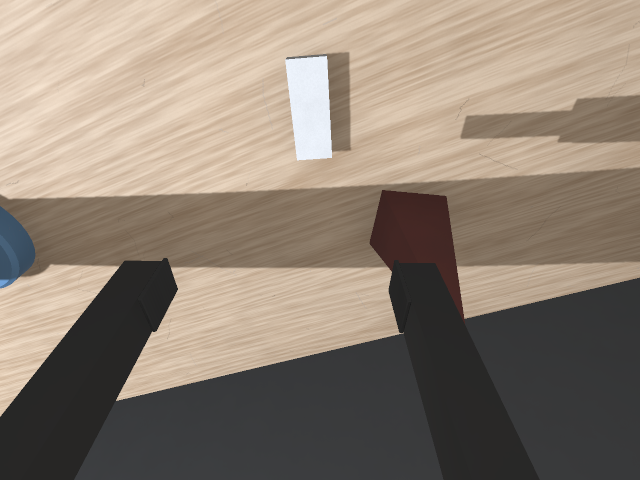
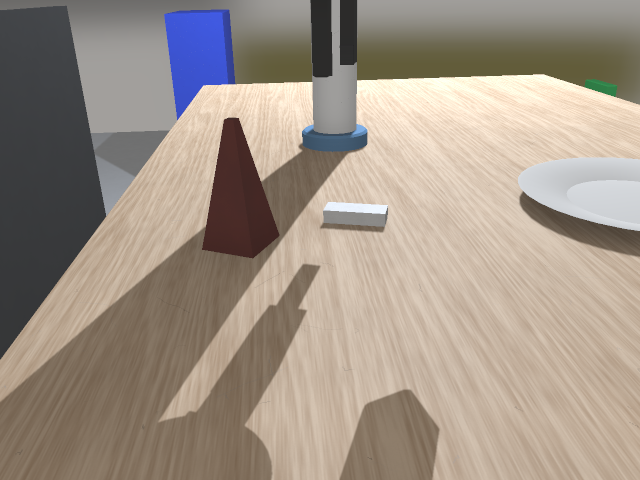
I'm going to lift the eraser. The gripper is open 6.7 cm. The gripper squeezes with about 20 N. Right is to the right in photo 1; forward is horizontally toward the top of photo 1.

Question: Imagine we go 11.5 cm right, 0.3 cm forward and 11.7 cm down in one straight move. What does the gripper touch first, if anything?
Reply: Nothing
